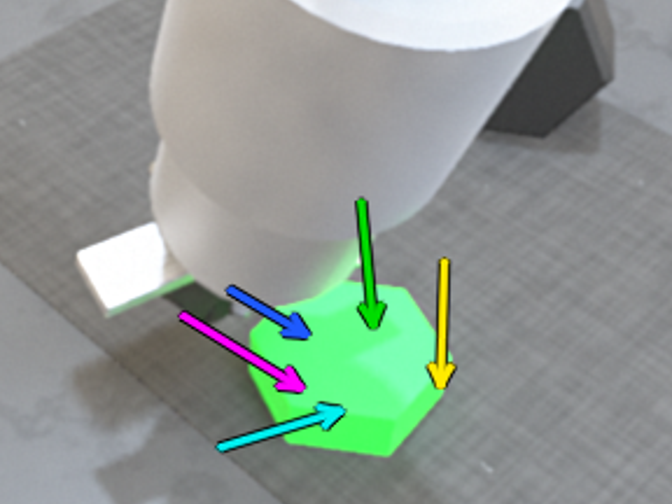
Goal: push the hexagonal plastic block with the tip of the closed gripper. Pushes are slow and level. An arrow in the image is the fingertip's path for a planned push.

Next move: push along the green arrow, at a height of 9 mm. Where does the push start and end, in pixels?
From (361, 202) to (373, 324)

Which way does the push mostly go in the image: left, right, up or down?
down

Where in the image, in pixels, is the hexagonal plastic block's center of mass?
(347, 363)

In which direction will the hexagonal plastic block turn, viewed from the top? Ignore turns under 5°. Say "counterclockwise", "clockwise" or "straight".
clockwise
